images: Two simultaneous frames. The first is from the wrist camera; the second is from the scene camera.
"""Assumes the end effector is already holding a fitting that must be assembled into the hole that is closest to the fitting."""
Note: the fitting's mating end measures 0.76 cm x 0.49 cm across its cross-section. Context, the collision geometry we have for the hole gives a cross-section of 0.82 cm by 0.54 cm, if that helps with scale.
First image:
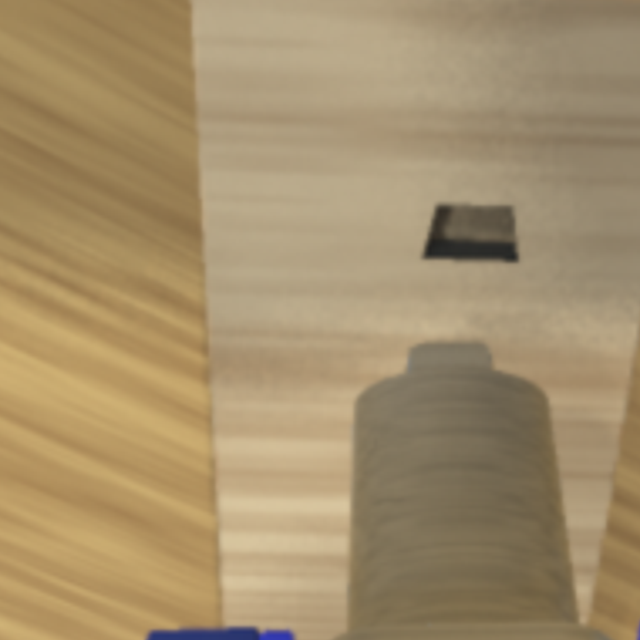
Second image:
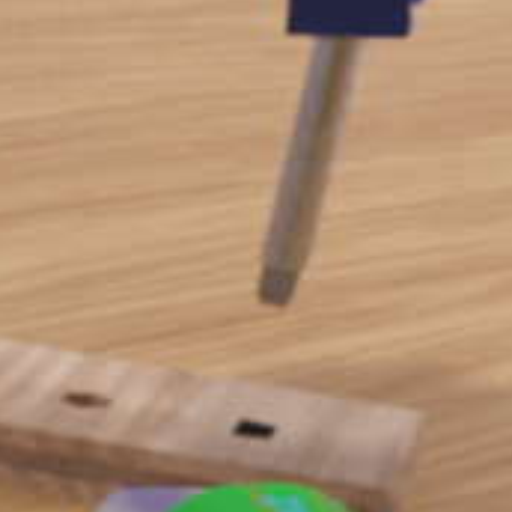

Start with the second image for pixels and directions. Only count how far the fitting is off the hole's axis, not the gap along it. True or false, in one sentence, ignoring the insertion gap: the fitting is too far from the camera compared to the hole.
True, it is too far from the camera.

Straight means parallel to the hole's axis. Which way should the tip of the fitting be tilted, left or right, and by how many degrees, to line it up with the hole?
Right, 7 degrees
